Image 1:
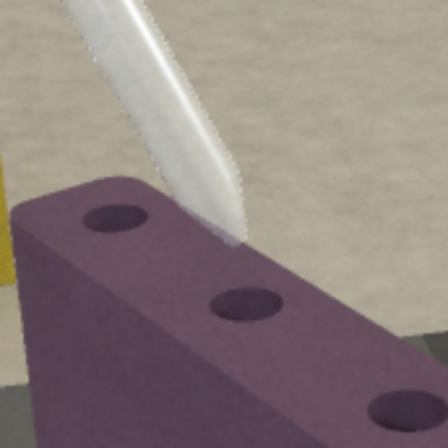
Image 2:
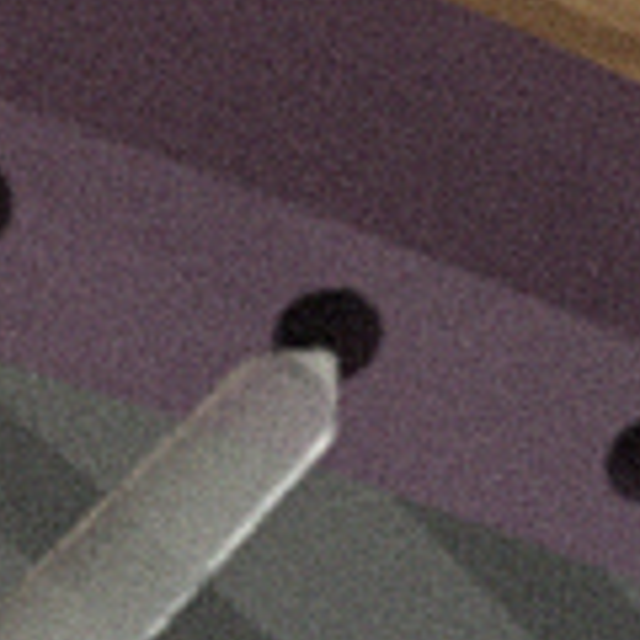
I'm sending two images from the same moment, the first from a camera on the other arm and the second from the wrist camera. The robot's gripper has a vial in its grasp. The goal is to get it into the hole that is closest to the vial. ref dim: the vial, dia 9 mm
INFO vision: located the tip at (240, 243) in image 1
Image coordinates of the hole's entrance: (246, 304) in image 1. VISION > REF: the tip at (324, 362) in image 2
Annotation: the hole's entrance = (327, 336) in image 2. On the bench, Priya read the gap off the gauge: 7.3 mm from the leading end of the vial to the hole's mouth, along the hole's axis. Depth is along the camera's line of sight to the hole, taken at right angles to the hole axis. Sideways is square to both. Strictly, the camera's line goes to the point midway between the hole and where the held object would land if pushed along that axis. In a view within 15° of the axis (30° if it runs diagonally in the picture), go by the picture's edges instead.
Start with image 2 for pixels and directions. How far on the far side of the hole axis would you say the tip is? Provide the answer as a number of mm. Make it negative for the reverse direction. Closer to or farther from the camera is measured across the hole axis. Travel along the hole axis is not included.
-2.6

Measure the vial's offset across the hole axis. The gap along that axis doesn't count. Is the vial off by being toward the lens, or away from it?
Toward the lens, 2.6 mm.
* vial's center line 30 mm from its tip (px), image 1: (121, 35)
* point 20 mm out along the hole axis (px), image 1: (239, 159)
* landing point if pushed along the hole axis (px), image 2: (307, 316)
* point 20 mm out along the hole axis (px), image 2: (377, 472)
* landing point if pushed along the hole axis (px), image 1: (242, 294)

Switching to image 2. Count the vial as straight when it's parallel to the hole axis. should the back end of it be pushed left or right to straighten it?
right

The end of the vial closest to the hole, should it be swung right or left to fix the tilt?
It should be swung left.
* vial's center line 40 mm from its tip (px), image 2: (86, 610)

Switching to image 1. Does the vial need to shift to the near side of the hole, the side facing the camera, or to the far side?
near

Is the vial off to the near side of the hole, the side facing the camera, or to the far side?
far
